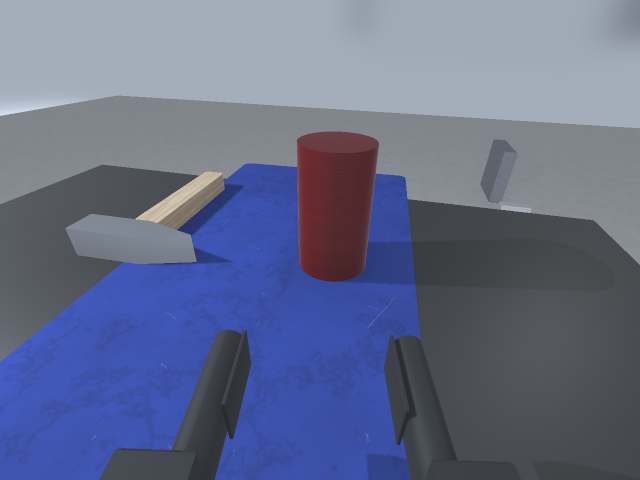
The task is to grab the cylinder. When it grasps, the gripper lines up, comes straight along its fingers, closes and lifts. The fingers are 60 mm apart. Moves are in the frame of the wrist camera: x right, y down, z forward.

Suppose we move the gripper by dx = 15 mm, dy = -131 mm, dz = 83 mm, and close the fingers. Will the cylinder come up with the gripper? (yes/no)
no
